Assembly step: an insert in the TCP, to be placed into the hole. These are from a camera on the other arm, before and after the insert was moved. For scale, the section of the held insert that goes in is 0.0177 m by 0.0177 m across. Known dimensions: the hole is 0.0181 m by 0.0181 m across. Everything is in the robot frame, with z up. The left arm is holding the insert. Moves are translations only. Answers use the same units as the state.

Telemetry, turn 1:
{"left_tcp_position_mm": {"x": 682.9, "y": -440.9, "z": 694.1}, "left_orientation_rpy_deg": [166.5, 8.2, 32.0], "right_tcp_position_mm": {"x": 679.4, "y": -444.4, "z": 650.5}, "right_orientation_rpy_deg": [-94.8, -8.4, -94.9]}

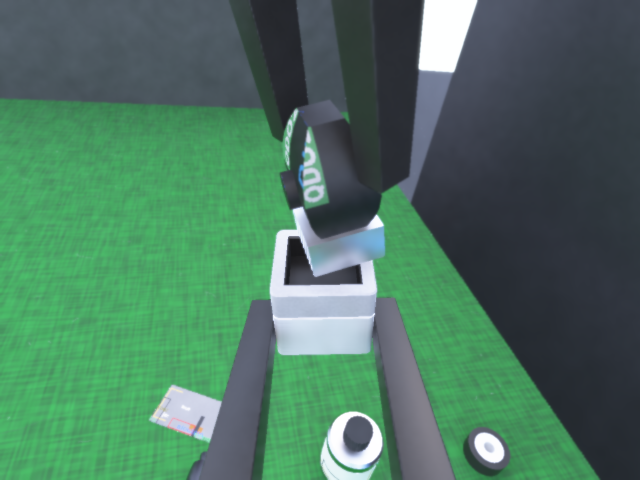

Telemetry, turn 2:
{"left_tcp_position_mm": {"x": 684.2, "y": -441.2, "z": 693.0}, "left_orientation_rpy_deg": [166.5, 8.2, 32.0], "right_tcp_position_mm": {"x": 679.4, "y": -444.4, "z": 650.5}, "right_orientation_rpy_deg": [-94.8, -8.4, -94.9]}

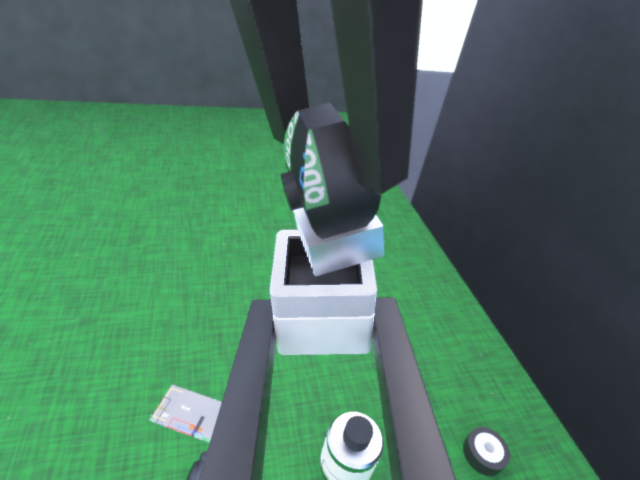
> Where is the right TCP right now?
{"x": 679.4, "y": -444.4, "z": 650.5}
